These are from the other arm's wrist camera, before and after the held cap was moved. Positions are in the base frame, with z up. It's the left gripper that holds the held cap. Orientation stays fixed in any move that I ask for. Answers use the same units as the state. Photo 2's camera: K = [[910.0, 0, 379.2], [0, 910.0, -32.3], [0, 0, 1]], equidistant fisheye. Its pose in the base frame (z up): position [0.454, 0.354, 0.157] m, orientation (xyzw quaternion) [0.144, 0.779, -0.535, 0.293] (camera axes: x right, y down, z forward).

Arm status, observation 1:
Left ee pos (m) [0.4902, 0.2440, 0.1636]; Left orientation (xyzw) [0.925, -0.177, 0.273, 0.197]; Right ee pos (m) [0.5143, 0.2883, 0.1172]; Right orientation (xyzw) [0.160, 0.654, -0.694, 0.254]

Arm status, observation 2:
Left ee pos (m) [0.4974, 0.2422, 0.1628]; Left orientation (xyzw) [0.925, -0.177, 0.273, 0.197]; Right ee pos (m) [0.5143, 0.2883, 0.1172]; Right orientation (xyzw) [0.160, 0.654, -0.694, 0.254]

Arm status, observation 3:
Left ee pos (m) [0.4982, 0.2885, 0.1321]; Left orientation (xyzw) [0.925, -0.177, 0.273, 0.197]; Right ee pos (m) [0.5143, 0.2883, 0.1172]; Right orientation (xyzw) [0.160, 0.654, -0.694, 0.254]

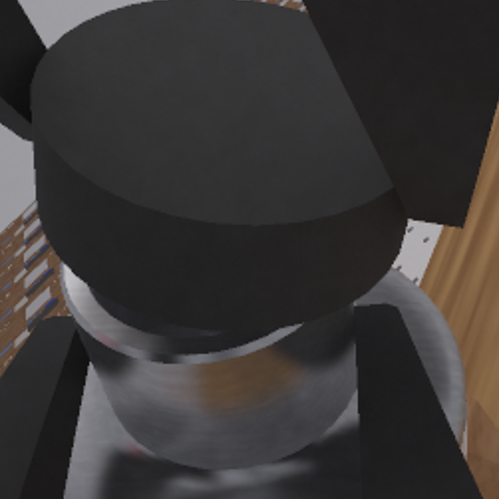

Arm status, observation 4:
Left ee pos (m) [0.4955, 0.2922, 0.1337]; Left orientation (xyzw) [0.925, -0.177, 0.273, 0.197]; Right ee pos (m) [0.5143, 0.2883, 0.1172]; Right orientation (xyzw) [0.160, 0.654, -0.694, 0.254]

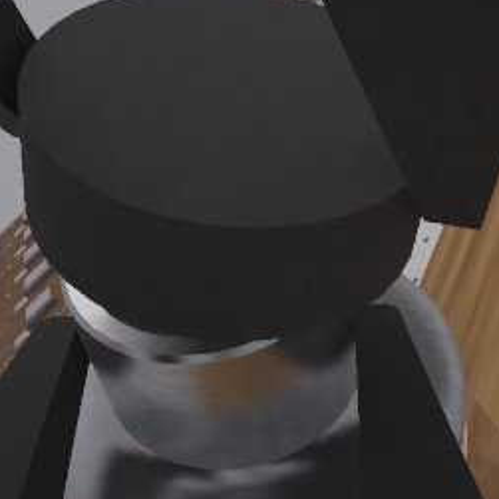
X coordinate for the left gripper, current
0.4955 m
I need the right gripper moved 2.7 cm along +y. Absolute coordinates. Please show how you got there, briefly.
Now at [0.5143, 0.2883, 0.1172]
Move by [0.0000, 0.0270, 0.0000]
x: 0.5143 + 0.0000 = 0.5143
y: 0.2883 + 0.0270 = 0.3153
z: 0.1172 + 0.0000 = 0.1172
Answer: [0.5143, 0.3153, 0.1172]
